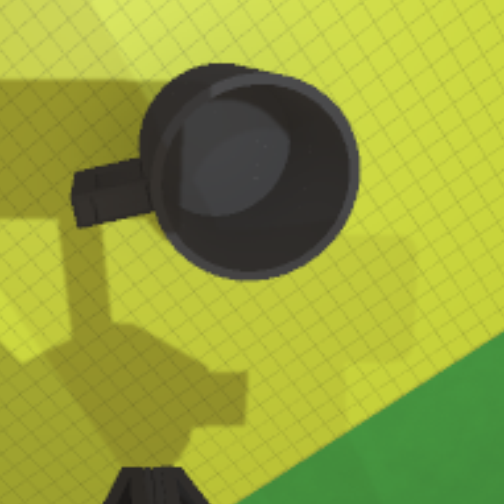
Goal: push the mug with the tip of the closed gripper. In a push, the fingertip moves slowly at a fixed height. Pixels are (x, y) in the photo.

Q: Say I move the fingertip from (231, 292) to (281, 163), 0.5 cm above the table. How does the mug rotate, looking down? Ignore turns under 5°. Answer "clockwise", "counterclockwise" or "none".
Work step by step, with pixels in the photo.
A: In the photo, it goes mostly up.
The center of mass is at (215, 162). Projected to the push's height, it's at (204, 149).
The push's line passes right of the center of mass.
Pushing up, right of the center of mass, turns it counterclockwise.
Answer: counterclockwise
